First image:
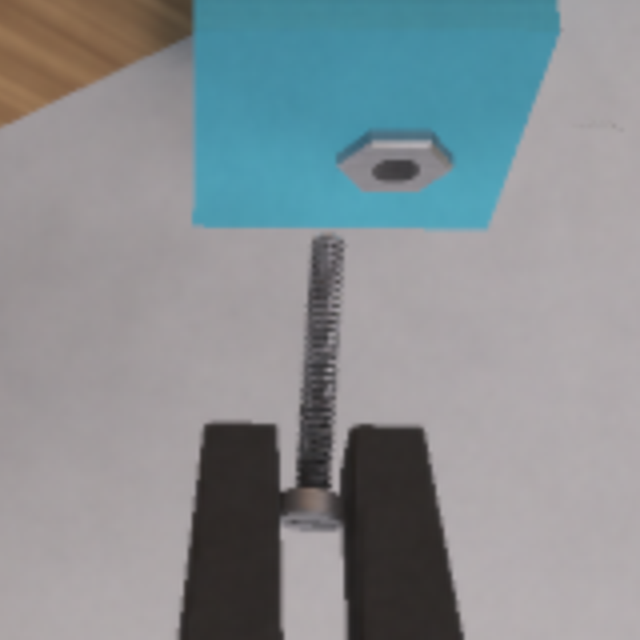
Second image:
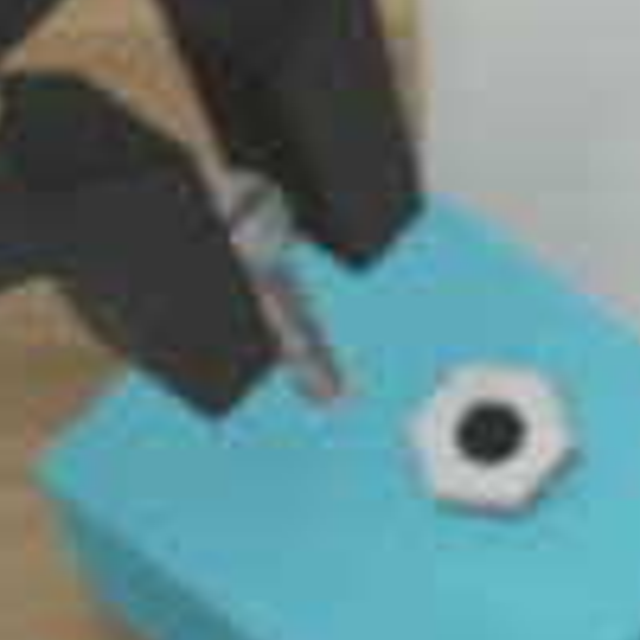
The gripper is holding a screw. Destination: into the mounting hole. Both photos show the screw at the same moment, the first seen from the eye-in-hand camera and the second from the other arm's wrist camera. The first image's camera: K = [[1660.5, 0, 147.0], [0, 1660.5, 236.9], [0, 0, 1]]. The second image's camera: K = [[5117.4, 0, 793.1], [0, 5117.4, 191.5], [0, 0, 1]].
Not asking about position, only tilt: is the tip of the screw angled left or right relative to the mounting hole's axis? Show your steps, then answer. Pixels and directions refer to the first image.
Tip at (328, 240)
20 mm back along its center line: (313, 466)
If it were straight, that would be at (335, 467)
The difference has a component of 21.4 px left
At about 12.63 px/mm, that's 21.4 / 12.63 = 1.7 mm
Its tail end leans asin(1.7 / 20) = 5° that way, so its tip points right
So: Right
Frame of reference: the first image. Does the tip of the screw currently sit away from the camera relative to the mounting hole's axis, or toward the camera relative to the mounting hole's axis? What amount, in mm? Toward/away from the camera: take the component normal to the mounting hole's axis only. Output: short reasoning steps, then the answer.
The first image: tip at (328, 240), mounting hole at (395, 170)
The second image: tip at (325, 390), mounting hole at (490, 432)
Let g be the gap along the axis, d the offset away from the first image's camera, and s the offset to the right in the first image
s ≈ -6.1 mm
In the first image it looks 5.6 mm out along the axis: 0.88 g + 0.47 d + 0.01 s = 5.6
In the second image it looks 4.7 mm out along the axis: 0.45 g - 0.66 d + 0.61 s = 4.7
Solving: g = 9.7 mm, d = -6.1 mm
So: Toward, 6.1 mm
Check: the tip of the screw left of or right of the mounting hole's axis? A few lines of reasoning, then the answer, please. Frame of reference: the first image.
Tip at (328, 240), mounting hole at (395, 170)
Gap along the axis ≈ 9.7 mm
Pushed straight in, it lands at (325, 140)
Its miss has a component of 68.9 px left
Scale that way ≈ 11.37 px/mm
Offset = 68.9 / 11.37 = 6.1 mm
So: Left
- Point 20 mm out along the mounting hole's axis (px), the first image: (406, 378)
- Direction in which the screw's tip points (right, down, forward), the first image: [0.10, -0.90, 0.43]
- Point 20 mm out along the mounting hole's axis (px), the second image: (451, 277)
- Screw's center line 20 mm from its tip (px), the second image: (255, 251)
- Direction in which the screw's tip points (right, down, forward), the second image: [0.10, 0.41, 0.91]
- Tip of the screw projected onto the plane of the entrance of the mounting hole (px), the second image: (347, 462)
